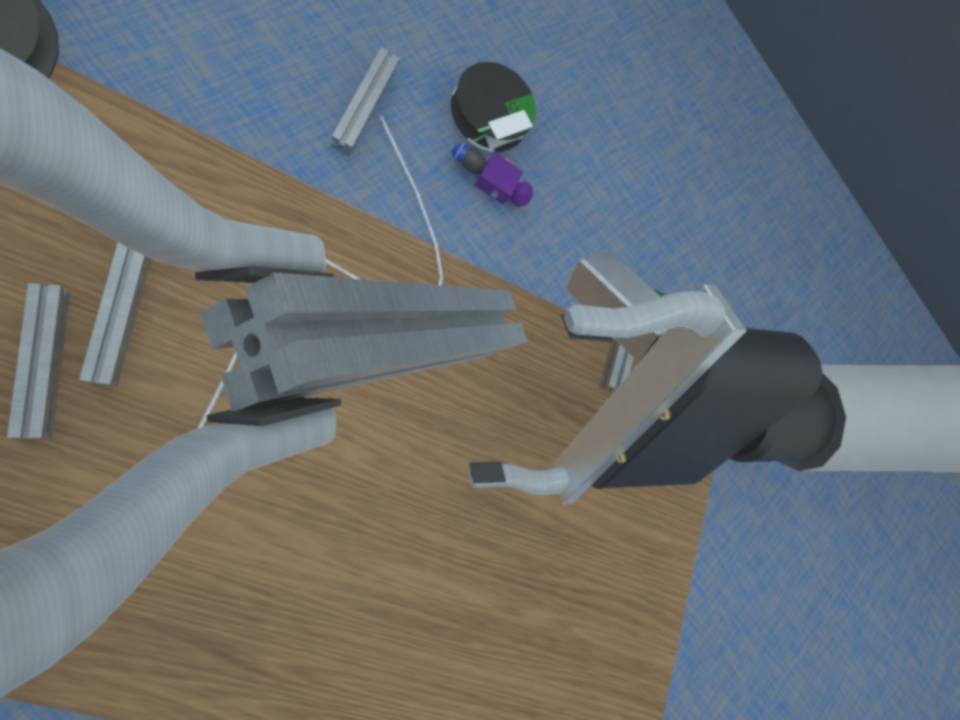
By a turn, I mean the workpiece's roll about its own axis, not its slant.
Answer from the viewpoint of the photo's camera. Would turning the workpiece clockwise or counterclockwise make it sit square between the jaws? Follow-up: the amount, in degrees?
Clockwise, 18°

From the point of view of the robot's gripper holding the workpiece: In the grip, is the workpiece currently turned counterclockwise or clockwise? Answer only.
Counterclockwise

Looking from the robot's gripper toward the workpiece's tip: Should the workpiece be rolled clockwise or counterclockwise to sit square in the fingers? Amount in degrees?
Clockwise, 18°
